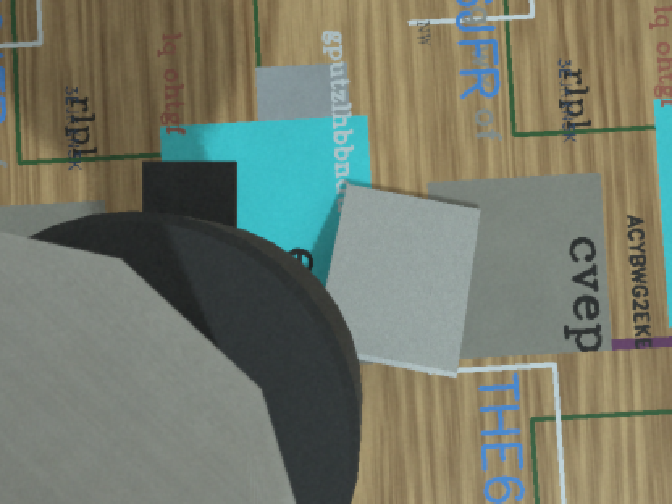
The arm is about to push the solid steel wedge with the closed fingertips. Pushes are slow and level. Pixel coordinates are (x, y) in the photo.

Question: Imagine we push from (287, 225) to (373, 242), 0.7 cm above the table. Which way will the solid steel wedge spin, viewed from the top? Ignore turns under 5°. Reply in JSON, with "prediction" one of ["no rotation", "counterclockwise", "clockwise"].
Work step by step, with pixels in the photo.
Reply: In the photo, it goes mostly right.
The center of mass is at (395, 298).
The push's line passes above the center of mass.
Pushing right, above the center of mass, turns it clockwise.
Answer: {"prediction": "clockwise"}
